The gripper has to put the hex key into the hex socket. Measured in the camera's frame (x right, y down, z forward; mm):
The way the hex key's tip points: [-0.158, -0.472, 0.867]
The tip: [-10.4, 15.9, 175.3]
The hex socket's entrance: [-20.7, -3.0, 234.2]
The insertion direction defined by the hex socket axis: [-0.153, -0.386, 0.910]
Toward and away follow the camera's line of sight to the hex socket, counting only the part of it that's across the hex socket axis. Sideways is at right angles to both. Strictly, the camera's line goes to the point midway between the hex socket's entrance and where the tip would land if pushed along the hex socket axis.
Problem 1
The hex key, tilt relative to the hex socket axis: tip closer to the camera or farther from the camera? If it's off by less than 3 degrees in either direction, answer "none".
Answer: Closer

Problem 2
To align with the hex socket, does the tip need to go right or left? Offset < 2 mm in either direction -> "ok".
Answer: ok

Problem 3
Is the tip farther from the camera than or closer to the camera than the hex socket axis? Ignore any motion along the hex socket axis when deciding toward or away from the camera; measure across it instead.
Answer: Closer
